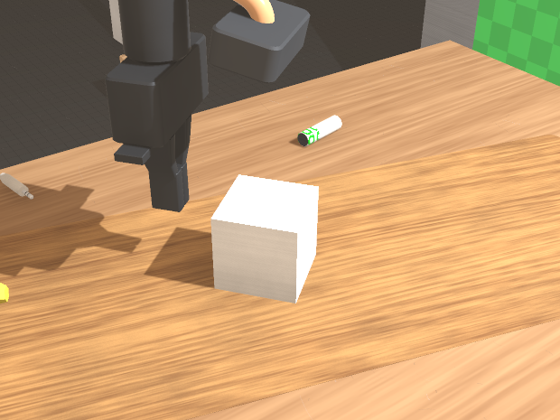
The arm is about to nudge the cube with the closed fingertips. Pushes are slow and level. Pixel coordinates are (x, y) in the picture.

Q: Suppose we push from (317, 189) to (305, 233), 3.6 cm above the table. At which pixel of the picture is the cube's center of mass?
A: (266, 237)

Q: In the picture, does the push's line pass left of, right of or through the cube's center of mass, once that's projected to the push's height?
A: Right of it

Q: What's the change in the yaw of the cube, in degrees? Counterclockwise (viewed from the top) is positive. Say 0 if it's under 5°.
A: -34
